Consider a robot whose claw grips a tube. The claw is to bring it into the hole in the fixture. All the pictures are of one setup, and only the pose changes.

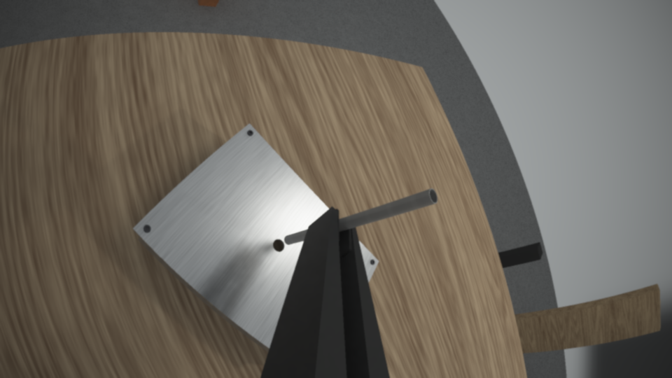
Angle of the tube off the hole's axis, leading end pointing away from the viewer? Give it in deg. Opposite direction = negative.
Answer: -2
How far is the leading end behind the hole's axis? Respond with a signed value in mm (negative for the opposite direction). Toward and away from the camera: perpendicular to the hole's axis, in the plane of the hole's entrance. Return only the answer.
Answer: 1.5
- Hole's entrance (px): (278, 245)
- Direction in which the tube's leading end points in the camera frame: [-0.65, 0.28, 0.70]

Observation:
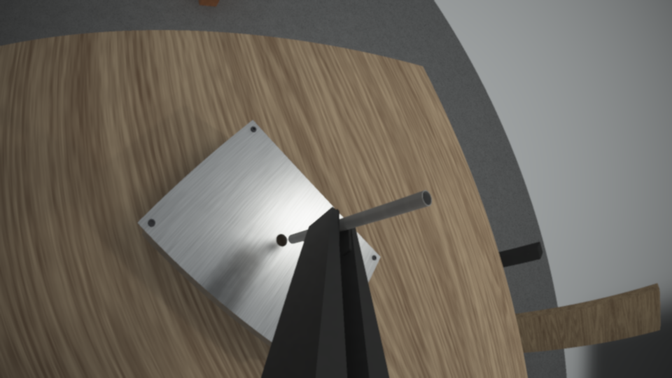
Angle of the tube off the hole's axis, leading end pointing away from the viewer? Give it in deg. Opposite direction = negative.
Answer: 3
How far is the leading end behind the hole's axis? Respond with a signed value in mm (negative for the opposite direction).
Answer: 1.4
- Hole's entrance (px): (281, 240)
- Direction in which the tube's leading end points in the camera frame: [-0.60, 0.27, 0.75]

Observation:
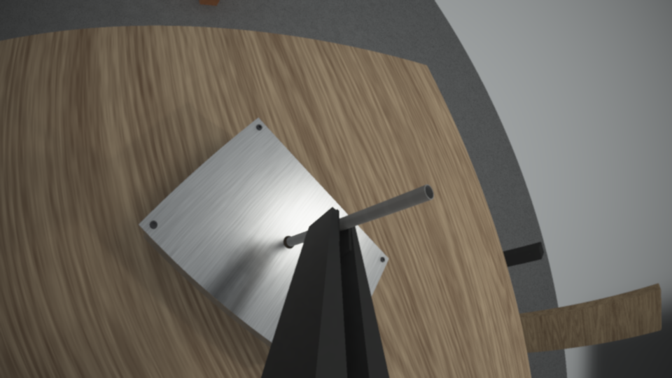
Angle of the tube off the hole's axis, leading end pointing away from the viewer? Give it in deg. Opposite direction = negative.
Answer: 0
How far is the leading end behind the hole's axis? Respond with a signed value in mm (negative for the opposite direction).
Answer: 0.0
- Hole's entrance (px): (289, 242)
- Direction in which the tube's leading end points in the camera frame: [-0.62, 0.31, 0.72]
